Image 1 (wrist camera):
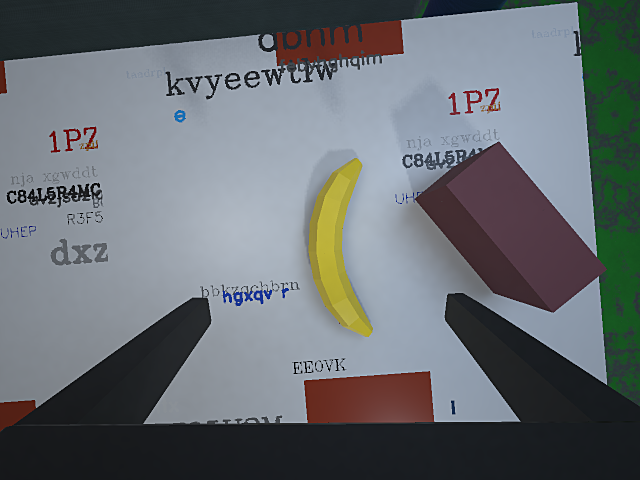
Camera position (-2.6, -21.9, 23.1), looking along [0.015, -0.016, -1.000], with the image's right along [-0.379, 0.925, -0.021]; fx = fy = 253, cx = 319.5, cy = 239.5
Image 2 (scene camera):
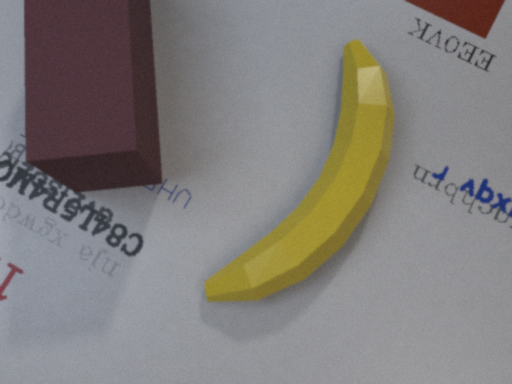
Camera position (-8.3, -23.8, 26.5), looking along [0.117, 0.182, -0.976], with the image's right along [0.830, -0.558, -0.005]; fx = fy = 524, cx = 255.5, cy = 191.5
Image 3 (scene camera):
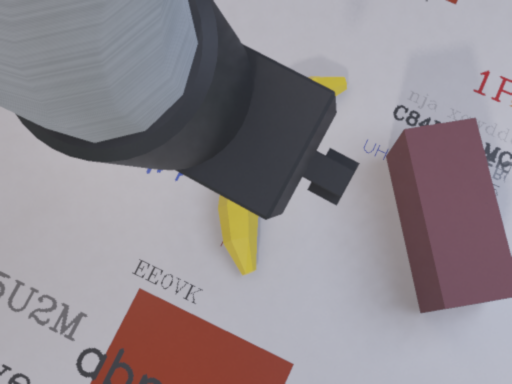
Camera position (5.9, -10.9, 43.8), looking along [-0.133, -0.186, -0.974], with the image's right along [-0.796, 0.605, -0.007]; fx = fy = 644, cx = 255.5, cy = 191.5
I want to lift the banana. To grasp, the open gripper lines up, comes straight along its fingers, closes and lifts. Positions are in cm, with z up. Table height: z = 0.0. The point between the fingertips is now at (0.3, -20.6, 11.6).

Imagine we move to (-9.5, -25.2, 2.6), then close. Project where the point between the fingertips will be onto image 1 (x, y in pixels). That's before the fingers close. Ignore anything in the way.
(318, 143)

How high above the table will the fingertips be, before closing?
2.6 cm

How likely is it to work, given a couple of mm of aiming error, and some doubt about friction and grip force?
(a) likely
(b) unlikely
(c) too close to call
b

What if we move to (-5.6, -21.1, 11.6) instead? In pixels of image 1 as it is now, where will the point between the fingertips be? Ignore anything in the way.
(366, 184)

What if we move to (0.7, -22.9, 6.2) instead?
(292, 278)

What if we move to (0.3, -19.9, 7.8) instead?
(337, 294)

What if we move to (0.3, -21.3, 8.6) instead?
(316, 289)

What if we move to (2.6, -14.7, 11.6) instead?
(428, 406)

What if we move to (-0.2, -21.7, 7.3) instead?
(313, 275)

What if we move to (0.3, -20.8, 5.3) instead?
(323, 281)

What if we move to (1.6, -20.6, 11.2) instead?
(315, 331)
